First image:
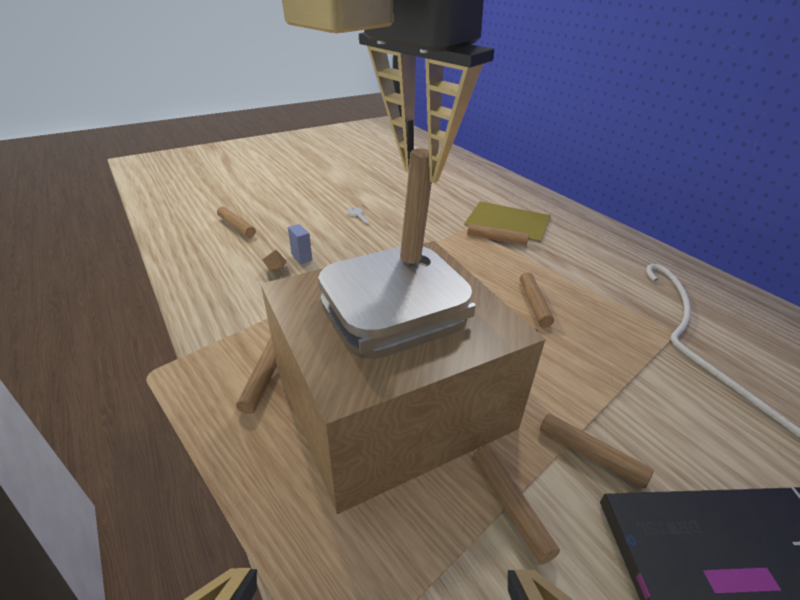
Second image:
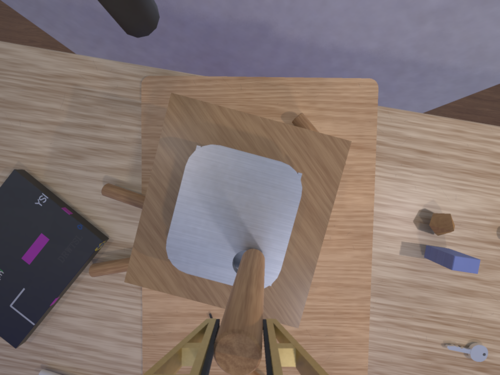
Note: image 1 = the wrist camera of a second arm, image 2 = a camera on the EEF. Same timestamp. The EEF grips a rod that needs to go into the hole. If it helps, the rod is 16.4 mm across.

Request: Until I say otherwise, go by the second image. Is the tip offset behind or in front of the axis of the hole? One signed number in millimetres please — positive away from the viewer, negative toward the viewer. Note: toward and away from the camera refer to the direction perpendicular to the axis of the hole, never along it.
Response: -3.5
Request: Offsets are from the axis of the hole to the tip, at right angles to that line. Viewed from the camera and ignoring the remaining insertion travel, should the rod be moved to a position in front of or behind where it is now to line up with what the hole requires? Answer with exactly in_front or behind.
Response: behind
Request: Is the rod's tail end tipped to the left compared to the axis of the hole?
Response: Yes
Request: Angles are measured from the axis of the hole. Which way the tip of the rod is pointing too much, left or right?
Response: It points too much to the right.
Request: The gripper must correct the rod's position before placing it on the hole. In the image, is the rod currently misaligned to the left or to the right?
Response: To the right
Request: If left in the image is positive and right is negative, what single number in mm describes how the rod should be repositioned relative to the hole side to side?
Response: +5.2 mm
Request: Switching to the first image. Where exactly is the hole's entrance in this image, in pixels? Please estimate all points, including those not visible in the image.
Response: [418, 261]
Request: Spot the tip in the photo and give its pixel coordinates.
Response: [410, 258]
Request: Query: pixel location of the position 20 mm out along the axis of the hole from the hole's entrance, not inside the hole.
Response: [419, 238]
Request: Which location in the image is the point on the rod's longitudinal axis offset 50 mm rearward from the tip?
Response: [417, 198]
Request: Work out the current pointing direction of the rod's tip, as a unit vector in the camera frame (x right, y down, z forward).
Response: [-0.08, 0.76, 0.64]
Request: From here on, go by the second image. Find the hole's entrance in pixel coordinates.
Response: [245, 263]
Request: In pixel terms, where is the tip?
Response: [253, 259]
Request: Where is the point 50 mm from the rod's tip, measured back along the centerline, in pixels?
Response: [246, 300]
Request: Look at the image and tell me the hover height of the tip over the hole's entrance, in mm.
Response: 1.6 mm
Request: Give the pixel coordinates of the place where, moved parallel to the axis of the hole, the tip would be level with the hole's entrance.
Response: [253, 258]
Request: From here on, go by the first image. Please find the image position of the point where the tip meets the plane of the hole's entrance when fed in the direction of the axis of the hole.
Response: [410, 259]
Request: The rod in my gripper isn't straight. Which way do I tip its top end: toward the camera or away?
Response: Away from the camera.
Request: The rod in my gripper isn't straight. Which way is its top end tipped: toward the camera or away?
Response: Toward the camera.
